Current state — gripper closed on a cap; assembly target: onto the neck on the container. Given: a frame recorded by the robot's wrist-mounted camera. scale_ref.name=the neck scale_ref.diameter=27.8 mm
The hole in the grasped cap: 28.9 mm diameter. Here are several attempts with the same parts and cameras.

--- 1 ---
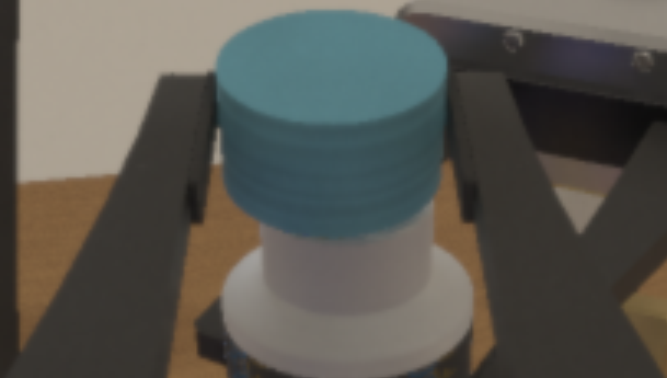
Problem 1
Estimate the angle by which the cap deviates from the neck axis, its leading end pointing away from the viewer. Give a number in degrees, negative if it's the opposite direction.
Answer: 8
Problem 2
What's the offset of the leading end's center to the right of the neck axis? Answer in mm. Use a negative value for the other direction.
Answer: -2

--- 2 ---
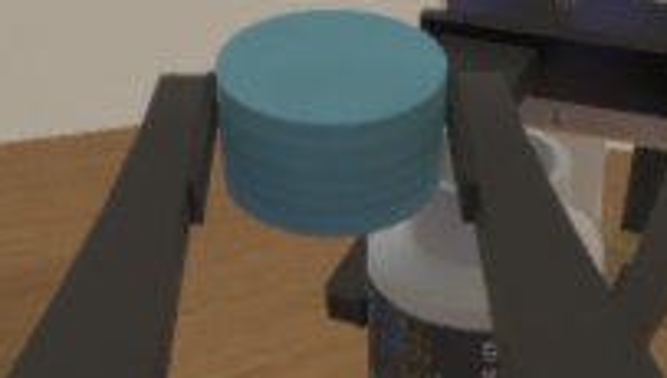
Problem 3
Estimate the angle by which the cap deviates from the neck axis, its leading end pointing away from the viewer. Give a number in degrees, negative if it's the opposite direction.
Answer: 5
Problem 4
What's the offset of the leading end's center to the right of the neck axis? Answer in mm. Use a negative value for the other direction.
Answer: -25
